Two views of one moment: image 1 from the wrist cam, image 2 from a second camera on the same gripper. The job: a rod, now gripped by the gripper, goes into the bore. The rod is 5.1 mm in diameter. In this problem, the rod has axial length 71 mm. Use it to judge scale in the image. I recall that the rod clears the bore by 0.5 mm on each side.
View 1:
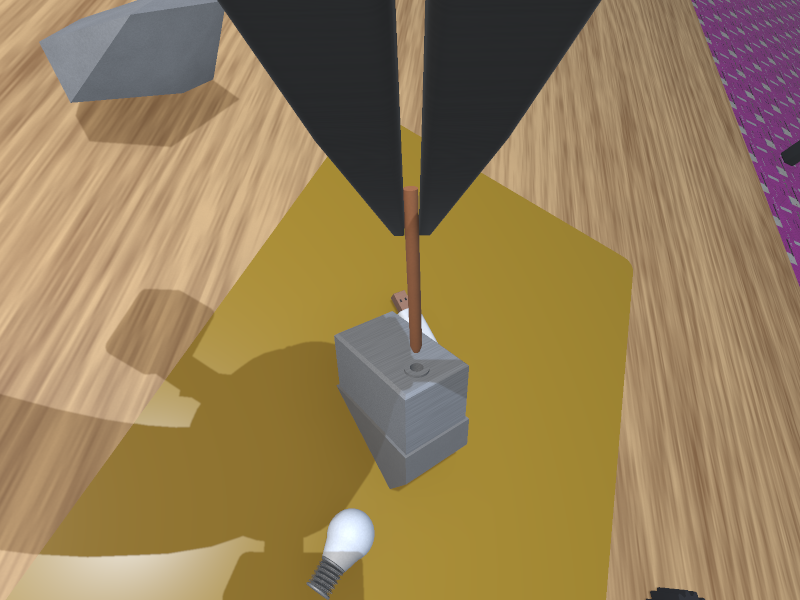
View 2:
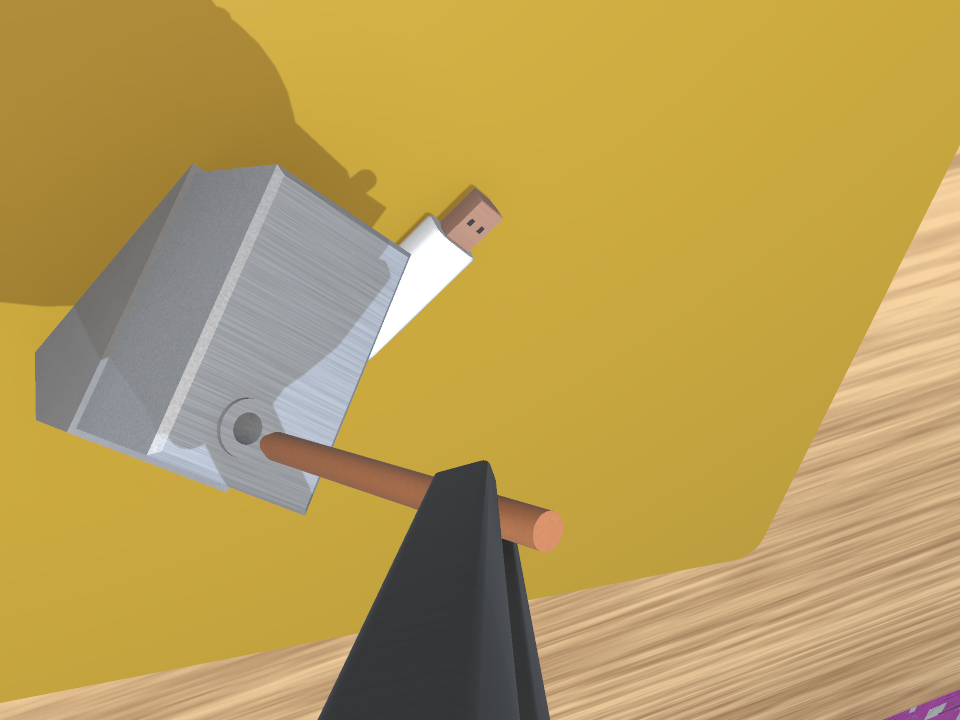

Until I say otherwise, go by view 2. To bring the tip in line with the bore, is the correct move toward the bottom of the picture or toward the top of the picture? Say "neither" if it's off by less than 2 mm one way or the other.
neither
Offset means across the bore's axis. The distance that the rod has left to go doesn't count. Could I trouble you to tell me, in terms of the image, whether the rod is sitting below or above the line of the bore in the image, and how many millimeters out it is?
Below, 1.6 mm
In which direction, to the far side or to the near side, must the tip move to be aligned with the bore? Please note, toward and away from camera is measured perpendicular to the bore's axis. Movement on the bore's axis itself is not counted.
Far side
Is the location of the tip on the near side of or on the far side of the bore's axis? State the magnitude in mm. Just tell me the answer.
1.9 mm to the near side
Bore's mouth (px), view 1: (416, 367)
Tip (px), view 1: (416, 350)
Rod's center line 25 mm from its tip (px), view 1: (414, 301)
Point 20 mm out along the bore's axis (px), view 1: (416, 329)
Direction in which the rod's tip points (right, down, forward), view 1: [0.05, 0.84, 0.54]
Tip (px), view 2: (267, 443)
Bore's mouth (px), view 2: (247, 428)
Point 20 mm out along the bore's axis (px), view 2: (307, 445)
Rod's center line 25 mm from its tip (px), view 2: (344, 467)
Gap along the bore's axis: 11.0 mm
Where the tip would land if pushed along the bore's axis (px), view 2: (236, 434)
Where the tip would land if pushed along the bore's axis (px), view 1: (416, 370)
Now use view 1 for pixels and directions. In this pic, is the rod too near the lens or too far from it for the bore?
Too near
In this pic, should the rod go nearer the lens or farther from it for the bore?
Farther
